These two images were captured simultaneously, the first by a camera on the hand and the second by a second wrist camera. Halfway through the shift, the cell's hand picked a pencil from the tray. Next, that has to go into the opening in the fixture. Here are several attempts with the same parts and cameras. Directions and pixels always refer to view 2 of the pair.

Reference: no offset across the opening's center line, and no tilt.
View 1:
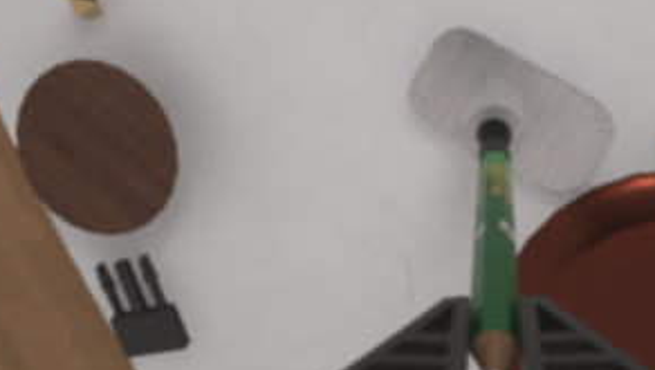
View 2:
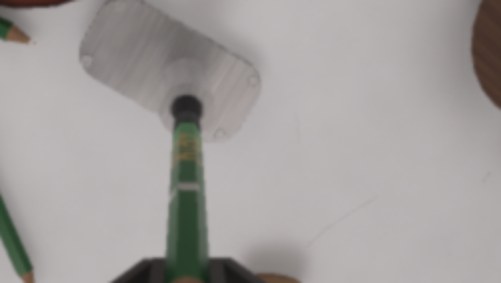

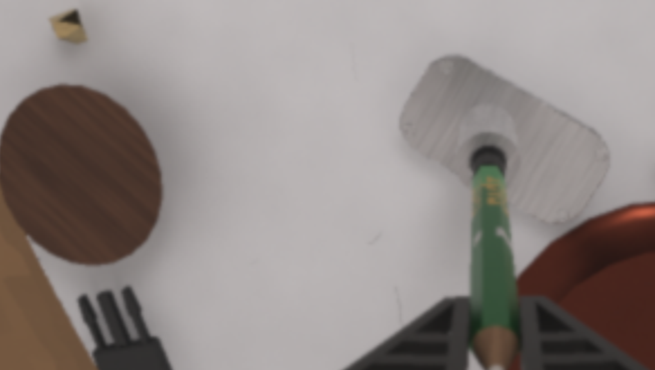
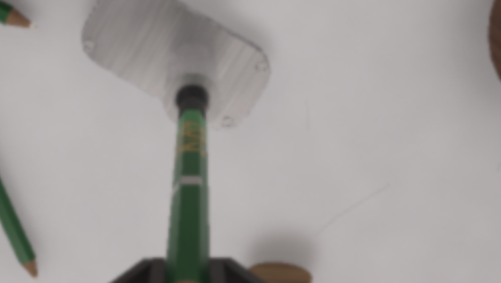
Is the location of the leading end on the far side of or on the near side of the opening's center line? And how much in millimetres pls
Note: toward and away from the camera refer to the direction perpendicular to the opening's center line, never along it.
Far side, 0.7 mm

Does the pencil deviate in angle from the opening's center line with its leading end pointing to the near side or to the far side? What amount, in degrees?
0°

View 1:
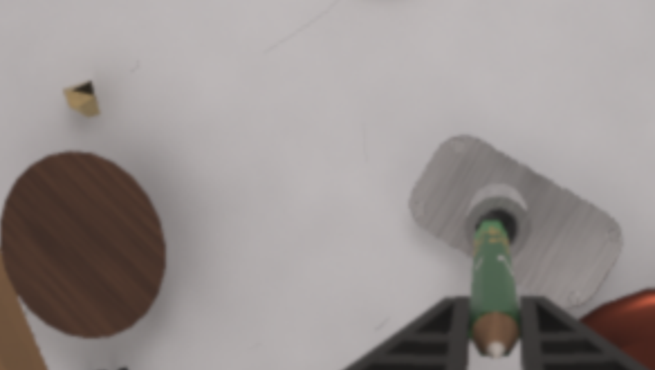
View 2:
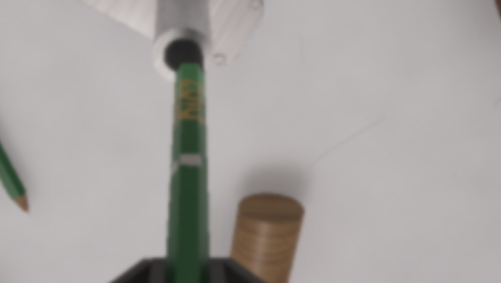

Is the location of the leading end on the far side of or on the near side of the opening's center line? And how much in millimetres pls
Far side, 0.5 mm

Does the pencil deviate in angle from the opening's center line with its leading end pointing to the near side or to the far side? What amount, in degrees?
Far side, 1°
